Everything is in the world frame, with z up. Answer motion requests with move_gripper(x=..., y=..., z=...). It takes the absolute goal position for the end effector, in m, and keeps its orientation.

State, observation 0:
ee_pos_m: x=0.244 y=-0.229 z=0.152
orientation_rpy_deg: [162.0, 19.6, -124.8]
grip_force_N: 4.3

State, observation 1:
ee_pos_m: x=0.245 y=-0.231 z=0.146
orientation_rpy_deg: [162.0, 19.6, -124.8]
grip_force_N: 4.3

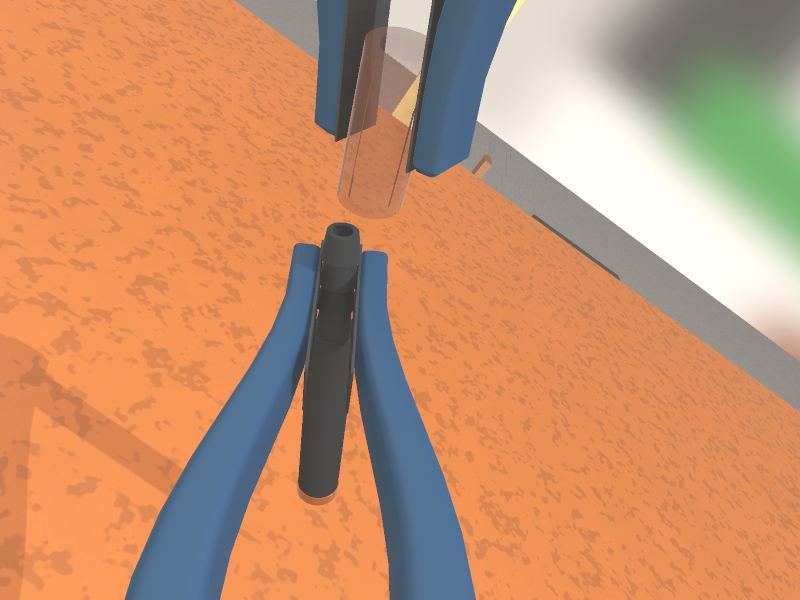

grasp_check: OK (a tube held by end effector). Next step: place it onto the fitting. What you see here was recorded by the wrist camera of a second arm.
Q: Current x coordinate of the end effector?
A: 0.245
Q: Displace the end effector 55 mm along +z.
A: move_gripper(x=0.245, y=-0.231, z=0.201)
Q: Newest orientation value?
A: [162.0, 19.6, -124.8]
